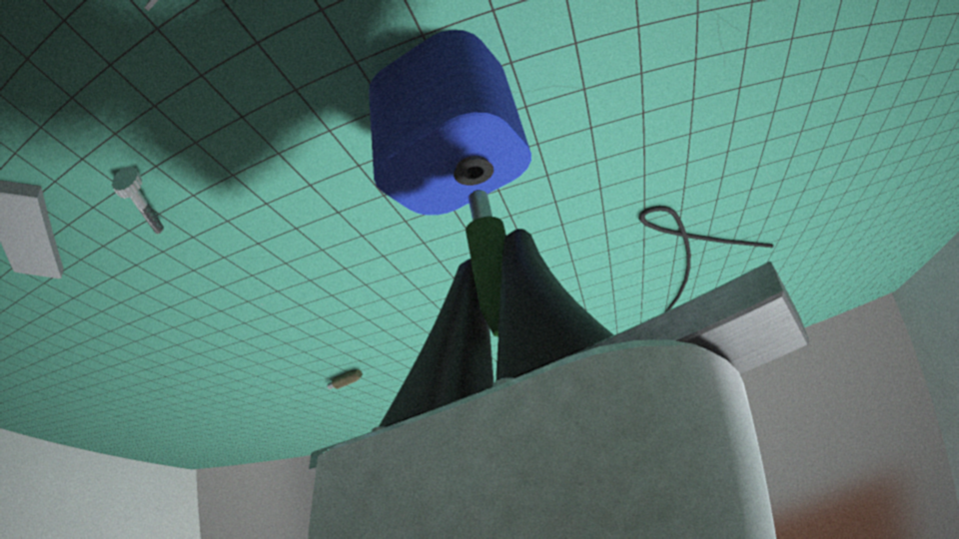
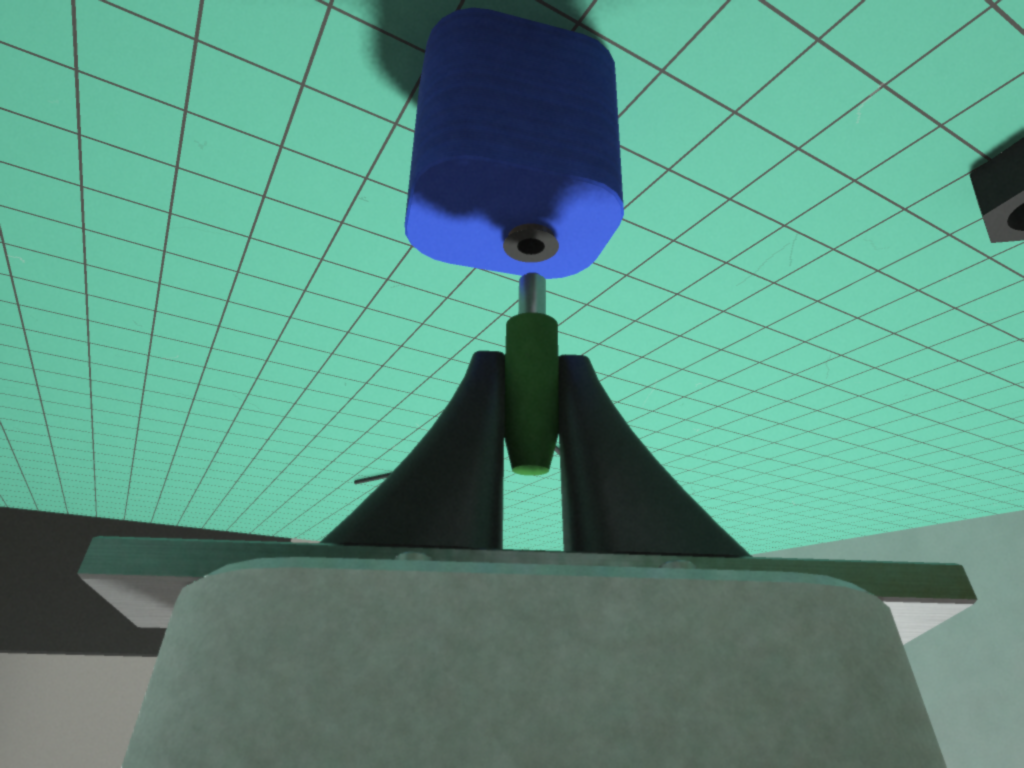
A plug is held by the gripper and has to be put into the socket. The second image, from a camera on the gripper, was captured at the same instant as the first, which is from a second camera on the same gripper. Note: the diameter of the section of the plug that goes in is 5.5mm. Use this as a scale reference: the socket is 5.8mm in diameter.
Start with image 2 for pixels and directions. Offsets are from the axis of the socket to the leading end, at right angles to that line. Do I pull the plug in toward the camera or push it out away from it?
Push it out away from the camera, 0.9 mm.
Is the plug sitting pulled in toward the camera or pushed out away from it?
Pulled in toward the camera, 0.9 mm.
